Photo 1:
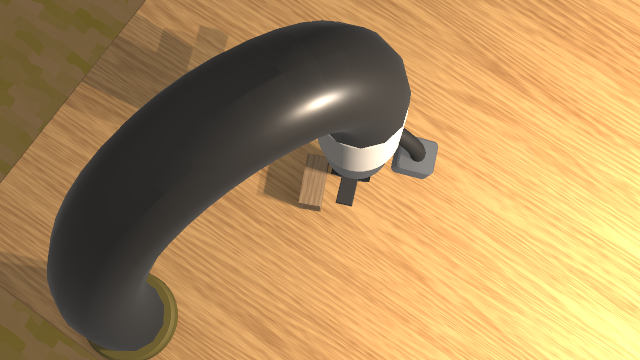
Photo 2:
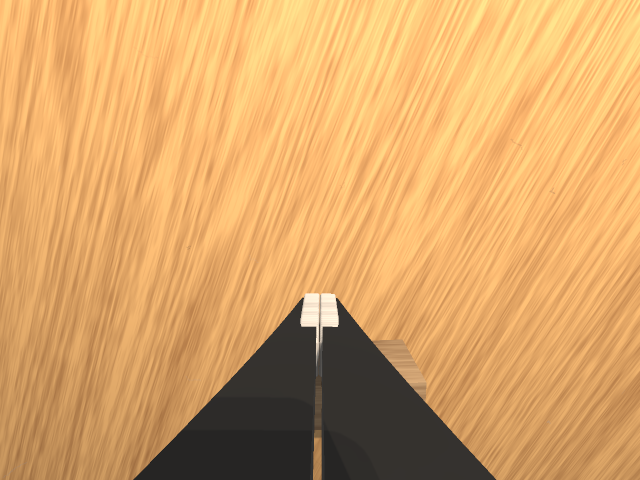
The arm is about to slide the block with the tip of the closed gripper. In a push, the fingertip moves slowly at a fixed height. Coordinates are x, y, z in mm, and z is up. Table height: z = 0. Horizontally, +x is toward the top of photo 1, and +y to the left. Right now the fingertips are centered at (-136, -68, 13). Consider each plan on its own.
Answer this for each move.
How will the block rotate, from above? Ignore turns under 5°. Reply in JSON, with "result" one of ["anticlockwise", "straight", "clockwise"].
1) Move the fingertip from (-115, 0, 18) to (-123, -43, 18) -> {"result": "clockwise"}
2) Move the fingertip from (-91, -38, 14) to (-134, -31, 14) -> {"result": "straight"}
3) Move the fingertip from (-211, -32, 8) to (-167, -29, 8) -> {"result": "straight"}
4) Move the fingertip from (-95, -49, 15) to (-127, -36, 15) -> {"result": "straight"}
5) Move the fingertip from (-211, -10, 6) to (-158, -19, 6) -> {"result": "clockwise"}
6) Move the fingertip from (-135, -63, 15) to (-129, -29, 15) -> {"result": "anticlockwise"}
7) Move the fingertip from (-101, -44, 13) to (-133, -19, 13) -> {"result": "anticlockwise"}
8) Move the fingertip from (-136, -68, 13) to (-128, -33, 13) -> {"result": "anticlockwise"}
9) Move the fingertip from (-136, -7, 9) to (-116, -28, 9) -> {"result": "clockwise"}
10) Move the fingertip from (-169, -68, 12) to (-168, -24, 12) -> {"result": "clockwise"}
